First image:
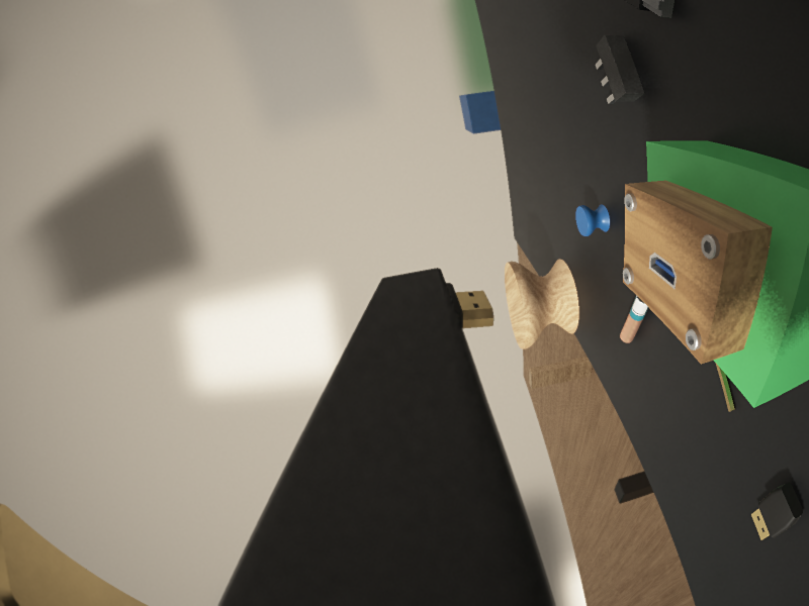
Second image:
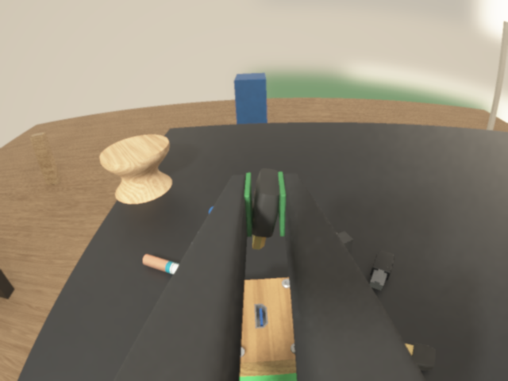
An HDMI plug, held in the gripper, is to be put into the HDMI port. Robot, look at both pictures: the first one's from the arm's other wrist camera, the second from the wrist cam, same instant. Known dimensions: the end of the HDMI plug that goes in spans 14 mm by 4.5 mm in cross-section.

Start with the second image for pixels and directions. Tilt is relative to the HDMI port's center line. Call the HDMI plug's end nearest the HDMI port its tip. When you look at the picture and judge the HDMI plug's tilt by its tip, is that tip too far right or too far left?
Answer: The tip is too far left.

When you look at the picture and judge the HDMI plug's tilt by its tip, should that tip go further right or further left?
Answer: The tip should go further right.

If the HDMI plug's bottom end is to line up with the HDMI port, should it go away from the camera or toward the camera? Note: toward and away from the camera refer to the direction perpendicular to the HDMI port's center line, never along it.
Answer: Away

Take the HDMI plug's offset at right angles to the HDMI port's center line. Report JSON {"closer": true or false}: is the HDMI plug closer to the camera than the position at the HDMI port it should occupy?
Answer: {"closer": true}

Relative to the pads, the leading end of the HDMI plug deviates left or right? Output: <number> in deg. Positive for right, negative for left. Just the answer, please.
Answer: -10

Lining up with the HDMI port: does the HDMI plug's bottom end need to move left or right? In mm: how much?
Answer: 0.3 mm left

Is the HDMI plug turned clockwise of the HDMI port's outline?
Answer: Yes.

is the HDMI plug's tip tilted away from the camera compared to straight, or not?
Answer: yes

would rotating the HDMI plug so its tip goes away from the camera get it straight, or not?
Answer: no
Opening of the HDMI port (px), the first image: (662, 268)
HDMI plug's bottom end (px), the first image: (487, 305)
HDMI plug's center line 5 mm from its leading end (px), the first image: (470, 306)
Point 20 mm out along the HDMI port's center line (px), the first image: (611, 278)
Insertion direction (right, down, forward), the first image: [0.98, -0.17, -0.13]
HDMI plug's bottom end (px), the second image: (258, 236)
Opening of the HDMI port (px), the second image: (261, 315)
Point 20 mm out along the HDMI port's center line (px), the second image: (260, 293)
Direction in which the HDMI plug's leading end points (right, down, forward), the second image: [-0.13, 0.79, 0.59]
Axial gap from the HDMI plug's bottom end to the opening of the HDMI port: 61.0 mm
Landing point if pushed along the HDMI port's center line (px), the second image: (262, 320)
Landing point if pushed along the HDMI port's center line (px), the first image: (668, 272)
